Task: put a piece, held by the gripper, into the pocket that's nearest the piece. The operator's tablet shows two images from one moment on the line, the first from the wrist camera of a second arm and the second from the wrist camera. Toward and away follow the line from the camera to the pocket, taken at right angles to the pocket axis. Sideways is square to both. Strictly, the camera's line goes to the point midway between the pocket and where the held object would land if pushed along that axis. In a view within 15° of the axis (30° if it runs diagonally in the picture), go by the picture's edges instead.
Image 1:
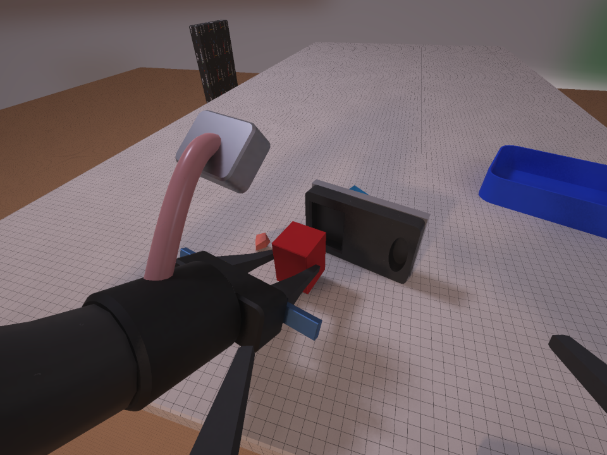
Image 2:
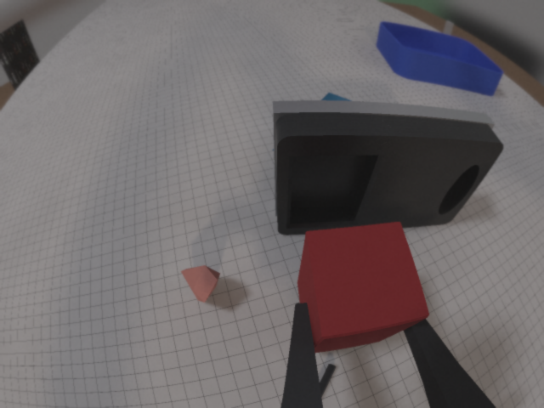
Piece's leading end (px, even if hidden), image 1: (309,245)
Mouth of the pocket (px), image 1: (326,228)
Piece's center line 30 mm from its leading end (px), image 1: (294,264)
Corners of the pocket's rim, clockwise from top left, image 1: (310,202), (343,214), (340,252), (311,240)
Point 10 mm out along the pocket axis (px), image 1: (321,233)
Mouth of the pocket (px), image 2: (329,196)
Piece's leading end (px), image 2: (341,256)
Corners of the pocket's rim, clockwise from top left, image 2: (293,159), (379,158), (354,223), (289,226)
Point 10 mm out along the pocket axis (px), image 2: (333,213)
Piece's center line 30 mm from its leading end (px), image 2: (355,322)
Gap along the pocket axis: 34.2 mm
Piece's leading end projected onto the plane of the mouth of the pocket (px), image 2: (330,195)
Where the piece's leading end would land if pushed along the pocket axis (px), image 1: (326,227)
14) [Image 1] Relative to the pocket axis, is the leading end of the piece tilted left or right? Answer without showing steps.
Left
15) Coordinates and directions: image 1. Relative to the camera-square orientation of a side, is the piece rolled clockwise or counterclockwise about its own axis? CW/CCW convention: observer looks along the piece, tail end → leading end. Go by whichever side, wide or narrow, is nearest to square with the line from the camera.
Counterclockwise
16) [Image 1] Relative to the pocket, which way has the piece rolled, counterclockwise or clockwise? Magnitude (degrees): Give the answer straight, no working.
0.0°
